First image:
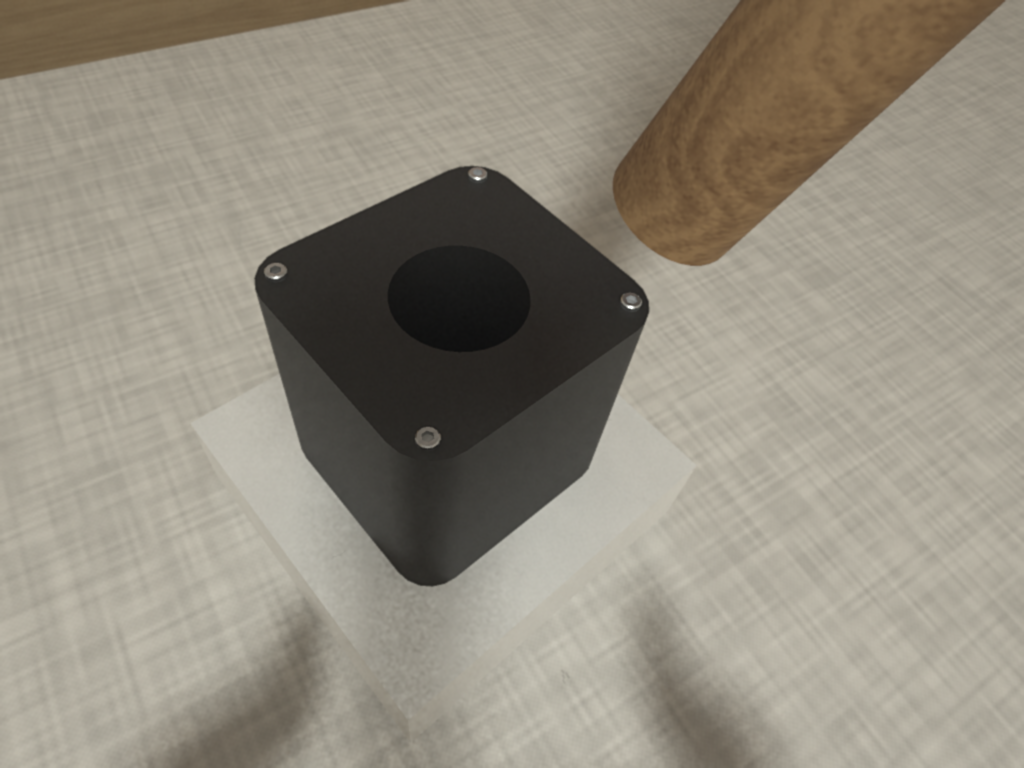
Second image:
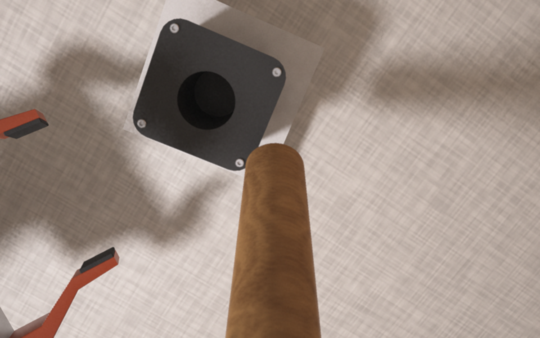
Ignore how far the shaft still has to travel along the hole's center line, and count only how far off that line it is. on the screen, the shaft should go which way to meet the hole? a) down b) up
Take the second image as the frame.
b

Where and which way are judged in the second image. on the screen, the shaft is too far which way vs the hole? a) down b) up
a

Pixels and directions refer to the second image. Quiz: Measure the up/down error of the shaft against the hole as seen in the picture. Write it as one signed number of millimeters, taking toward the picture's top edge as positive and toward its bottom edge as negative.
-30 mm

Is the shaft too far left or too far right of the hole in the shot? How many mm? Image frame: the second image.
Right, 32 mm

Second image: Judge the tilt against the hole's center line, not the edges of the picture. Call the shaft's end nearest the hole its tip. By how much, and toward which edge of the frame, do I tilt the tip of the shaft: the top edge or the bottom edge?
18° toward the bottom edge

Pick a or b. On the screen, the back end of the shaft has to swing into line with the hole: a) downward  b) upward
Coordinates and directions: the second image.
b
